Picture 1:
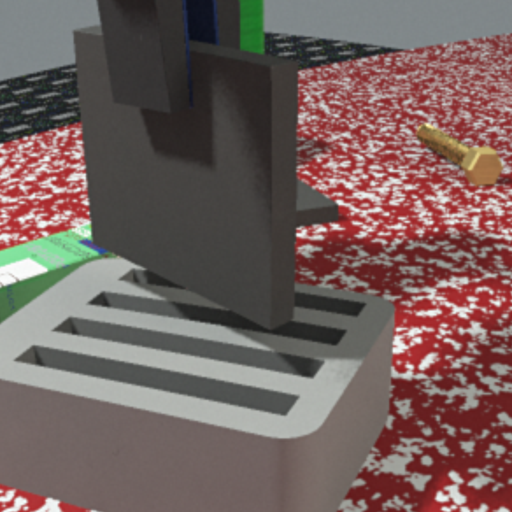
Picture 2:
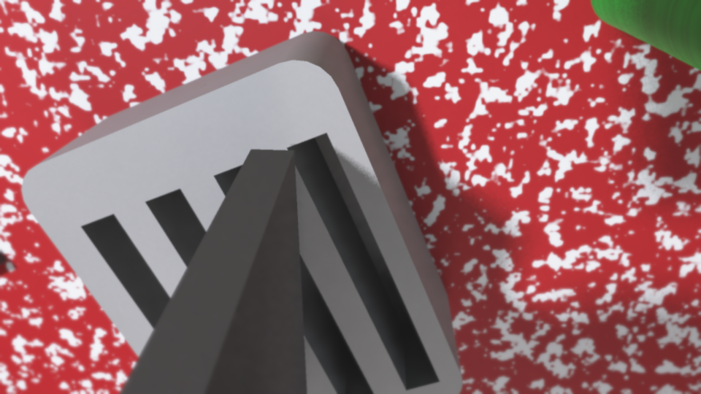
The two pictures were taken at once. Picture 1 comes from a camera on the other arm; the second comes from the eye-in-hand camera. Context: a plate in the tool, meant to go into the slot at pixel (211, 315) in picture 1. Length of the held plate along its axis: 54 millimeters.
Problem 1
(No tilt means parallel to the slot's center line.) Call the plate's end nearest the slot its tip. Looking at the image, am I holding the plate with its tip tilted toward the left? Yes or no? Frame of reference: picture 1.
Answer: Yes
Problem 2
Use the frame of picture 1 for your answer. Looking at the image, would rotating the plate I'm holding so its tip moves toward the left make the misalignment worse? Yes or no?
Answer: Yes
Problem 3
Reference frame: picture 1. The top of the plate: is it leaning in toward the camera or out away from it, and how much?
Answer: In toward the camera, 3 degrees
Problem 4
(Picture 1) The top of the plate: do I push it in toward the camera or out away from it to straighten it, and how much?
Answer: Out away from the camera, 3 degrees
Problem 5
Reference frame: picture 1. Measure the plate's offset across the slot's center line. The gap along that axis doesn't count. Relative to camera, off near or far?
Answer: Far
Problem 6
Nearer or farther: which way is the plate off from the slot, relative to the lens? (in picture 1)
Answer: Farther
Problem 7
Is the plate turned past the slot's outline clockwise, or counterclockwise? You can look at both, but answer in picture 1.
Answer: clockwise
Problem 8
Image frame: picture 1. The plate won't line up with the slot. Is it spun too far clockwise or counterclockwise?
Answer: It's spun 23° too far clockwise.
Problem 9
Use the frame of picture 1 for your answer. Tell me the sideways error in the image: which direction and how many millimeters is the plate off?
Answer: Left, 5.6 mm
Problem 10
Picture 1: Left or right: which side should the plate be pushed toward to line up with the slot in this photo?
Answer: right
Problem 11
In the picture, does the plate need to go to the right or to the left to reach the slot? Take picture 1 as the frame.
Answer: It needs to go to the right.
